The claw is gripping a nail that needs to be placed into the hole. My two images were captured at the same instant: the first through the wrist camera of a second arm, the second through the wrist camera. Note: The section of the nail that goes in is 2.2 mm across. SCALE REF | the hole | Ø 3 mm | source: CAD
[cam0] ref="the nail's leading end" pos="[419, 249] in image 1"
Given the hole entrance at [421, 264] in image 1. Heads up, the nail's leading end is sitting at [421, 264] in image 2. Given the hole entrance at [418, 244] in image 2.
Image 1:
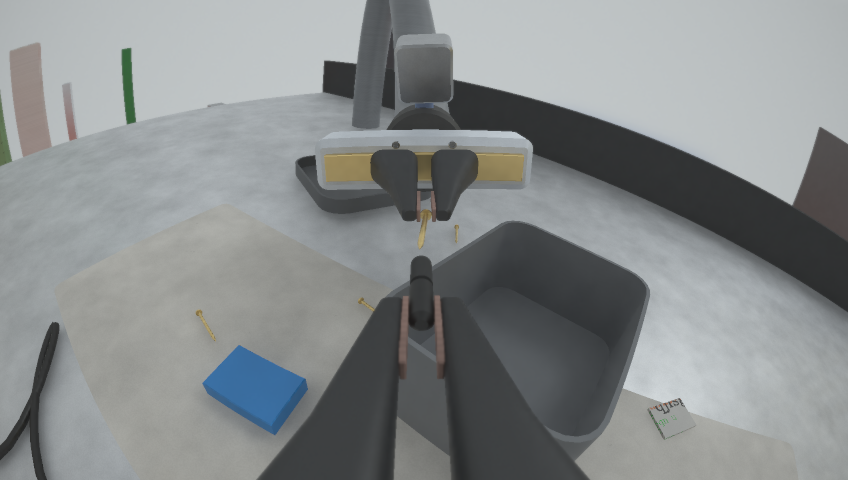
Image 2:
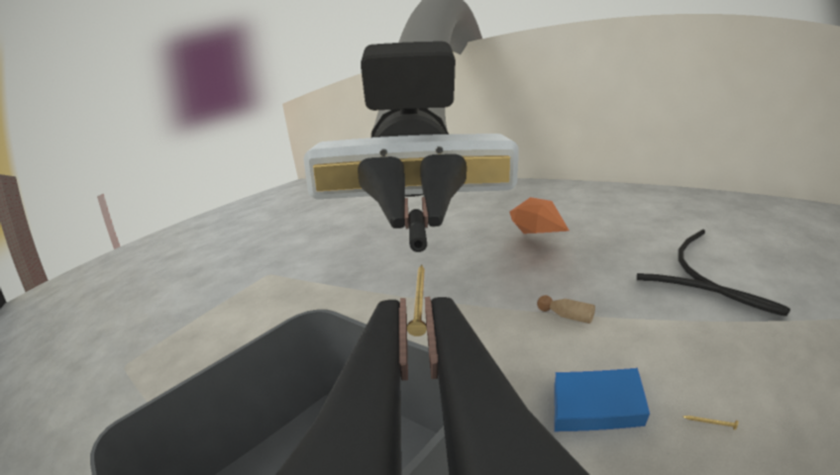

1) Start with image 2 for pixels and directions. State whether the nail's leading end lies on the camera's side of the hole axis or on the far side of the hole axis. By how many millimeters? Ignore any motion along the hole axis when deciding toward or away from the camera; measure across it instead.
Far side, 1 mm
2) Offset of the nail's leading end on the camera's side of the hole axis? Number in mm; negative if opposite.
-1
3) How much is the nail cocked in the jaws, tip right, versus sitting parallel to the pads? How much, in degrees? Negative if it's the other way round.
5
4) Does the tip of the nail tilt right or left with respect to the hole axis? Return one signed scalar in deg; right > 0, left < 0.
5
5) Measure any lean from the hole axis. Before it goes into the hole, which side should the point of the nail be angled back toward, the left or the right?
It should be angled back toward the left.
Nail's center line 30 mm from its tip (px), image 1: [425, 215]
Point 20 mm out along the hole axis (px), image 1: [421, 235]
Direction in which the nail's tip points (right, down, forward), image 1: [-0.07, 0.41, -0.91]
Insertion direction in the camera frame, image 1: [0.01, 0.42, -0.91]
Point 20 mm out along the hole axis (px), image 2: [421, 275]
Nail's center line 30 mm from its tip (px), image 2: [417, 326]
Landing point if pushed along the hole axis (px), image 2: [420, 247]
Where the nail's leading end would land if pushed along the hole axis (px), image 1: [419, 267]
